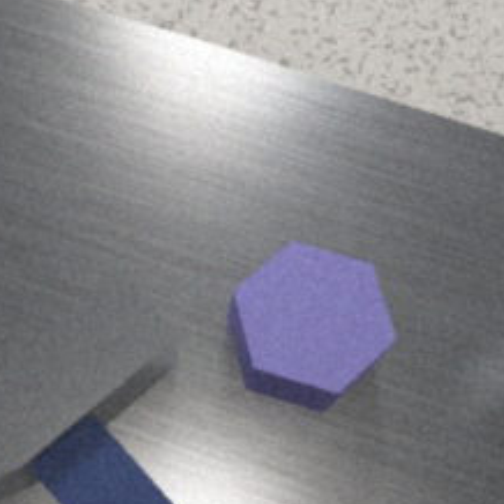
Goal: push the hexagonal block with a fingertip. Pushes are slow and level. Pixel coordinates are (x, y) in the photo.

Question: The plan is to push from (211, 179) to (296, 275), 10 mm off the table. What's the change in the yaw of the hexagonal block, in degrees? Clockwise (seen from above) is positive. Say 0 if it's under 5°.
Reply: 16
